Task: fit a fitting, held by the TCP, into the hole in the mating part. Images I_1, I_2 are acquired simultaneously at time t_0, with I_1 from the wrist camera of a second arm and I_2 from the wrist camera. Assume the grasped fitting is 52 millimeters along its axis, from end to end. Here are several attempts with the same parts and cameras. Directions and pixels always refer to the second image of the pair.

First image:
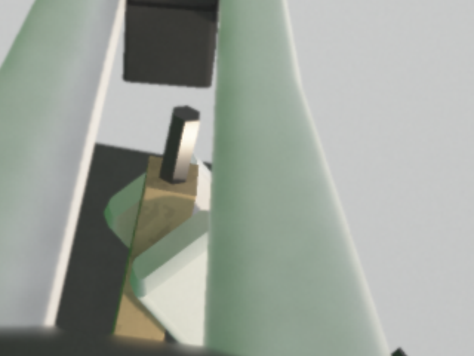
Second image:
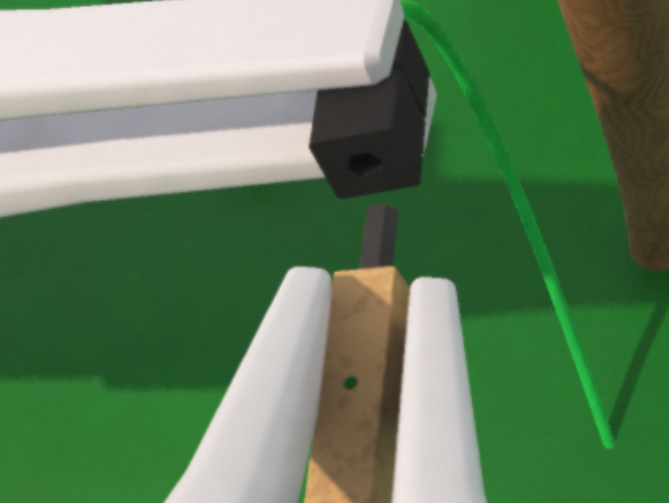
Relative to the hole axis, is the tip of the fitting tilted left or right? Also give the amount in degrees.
0°

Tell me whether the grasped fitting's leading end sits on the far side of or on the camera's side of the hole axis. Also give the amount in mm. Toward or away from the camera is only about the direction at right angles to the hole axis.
camera's side, 4 mm

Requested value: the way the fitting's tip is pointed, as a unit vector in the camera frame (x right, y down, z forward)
[0.07, -0.86, 0.51]

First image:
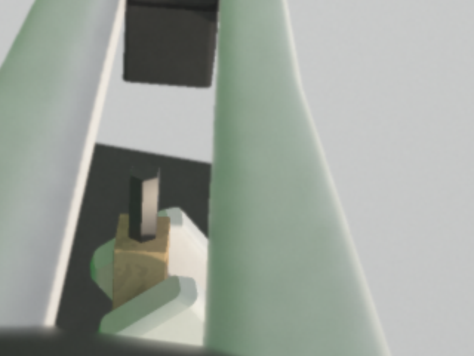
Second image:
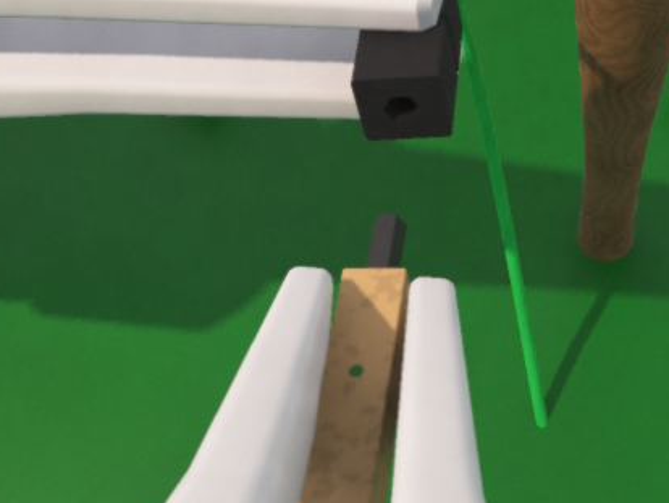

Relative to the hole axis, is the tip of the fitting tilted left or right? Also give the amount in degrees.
right, 2°

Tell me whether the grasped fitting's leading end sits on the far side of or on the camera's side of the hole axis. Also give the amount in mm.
far side, 3 mm

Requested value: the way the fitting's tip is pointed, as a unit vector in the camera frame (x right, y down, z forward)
[0.10, -0.76, 0.64]

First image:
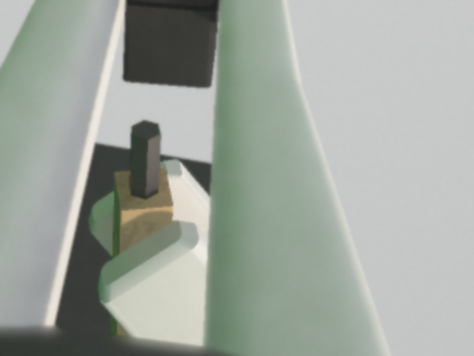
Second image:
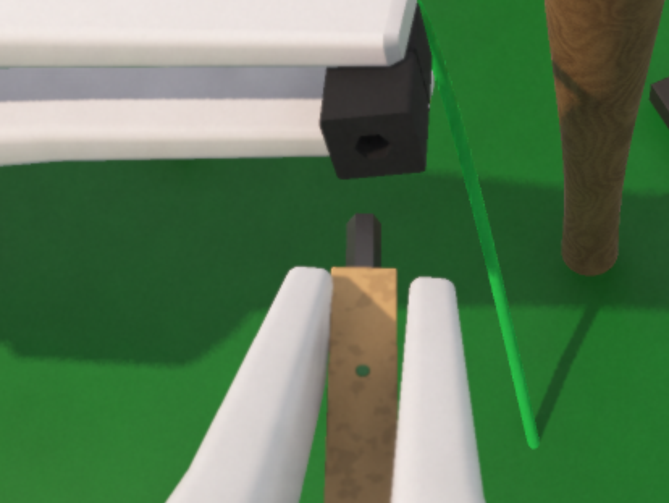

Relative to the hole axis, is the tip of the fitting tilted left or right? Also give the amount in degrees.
left, 4°

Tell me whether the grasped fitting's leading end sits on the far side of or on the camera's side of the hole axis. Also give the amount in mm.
far side, 3 mm

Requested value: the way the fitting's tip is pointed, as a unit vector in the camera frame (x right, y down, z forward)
[-0.03, -0.77, 0.64]

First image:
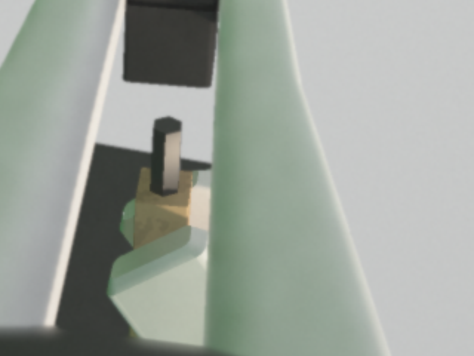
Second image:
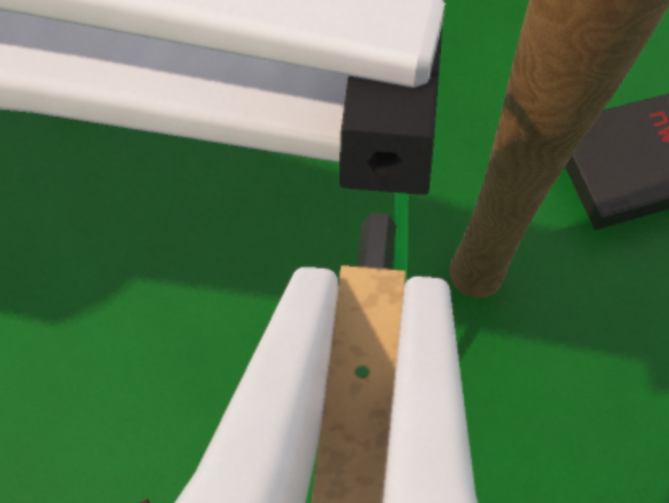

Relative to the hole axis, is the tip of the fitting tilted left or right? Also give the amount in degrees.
0°

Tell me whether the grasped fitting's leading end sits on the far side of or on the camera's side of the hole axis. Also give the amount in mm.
0 mm

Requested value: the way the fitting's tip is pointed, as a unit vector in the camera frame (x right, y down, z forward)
[0.05, -0.77, 0.63]
